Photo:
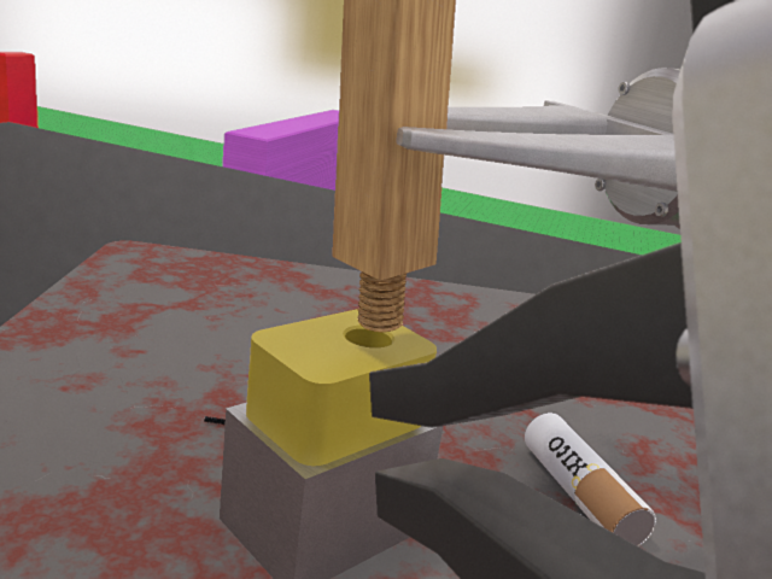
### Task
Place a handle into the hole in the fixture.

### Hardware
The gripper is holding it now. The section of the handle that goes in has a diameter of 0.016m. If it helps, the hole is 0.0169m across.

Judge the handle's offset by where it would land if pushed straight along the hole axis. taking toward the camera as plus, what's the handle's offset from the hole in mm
+8 mm
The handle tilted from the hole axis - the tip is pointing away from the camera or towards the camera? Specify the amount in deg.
away, 3 degrees
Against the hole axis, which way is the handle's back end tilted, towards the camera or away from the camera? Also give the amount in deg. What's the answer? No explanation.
towards, 3 degrees
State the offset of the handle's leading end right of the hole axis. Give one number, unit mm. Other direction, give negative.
3
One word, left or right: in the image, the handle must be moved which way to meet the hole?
left
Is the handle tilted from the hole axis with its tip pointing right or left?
right
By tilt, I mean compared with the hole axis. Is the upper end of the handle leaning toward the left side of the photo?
Yes
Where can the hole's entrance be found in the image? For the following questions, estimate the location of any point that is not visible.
x=368, y=336
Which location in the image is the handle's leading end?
x=380, y=322
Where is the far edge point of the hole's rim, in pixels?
x=370, y=326
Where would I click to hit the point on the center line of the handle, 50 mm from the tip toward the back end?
x=389, y=179
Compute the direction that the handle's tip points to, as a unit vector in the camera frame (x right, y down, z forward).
[-0.06, 0.91, 0.40]
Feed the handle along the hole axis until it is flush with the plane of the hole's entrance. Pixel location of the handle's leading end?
x=376, y=347
